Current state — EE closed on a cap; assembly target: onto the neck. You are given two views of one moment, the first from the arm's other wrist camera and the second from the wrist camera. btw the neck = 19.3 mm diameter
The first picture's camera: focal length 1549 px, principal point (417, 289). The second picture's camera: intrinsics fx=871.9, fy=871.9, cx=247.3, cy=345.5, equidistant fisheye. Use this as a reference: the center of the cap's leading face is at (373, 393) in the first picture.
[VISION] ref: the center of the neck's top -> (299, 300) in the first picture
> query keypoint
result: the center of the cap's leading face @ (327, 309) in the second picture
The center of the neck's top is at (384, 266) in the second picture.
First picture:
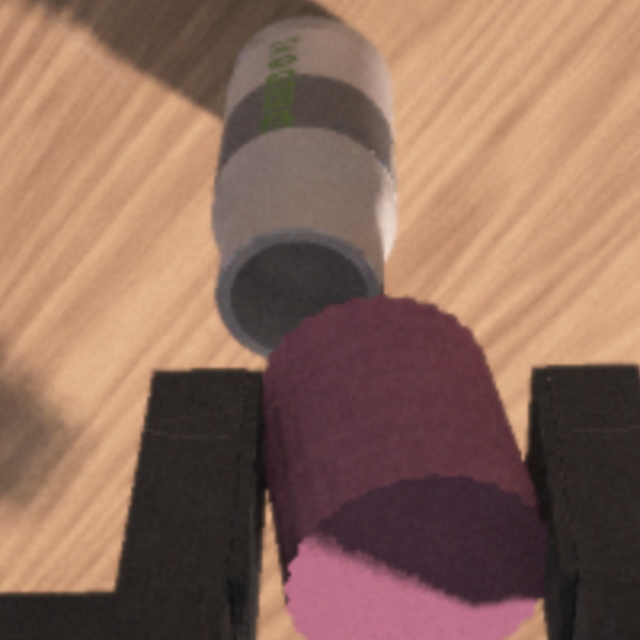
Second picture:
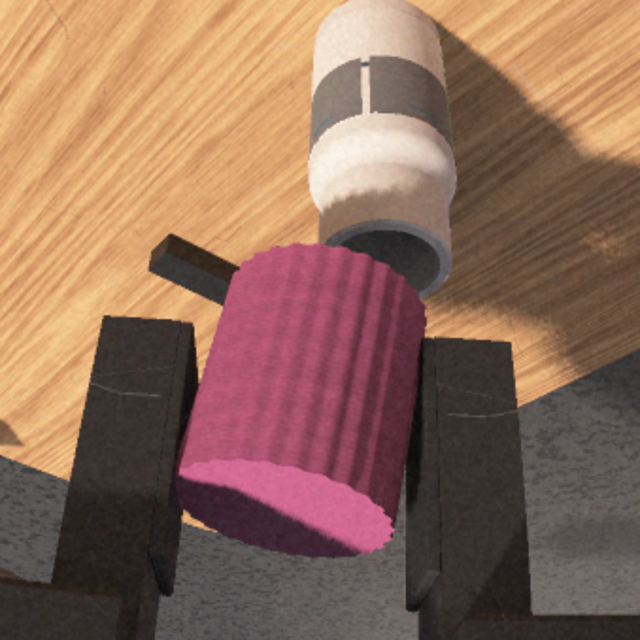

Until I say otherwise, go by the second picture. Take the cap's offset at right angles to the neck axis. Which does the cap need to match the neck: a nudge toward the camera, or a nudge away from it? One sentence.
It needs a nudge away from the camera.
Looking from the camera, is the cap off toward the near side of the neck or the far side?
Near side
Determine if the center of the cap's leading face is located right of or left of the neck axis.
left
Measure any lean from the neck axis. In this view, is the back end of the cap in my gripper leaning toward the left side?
Yes
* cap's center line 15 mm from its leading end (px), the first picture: (396, 482)
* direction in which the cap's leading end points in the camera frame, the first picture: [-0.18, -0.55, 0.81]
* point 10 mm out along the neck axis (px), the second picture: (385, 324)
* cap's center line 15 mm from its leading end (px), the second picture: (304, 408)
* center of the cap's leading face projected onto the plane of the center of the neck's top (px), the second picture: (329, 242)
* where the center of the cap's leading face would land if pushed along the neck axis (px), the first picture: (372, 331)
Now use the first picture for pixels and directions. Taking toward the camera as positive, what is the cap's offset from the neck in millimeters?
-4 mm
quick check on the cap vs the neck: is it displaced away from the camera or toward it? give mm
away from the camera, 4 mm
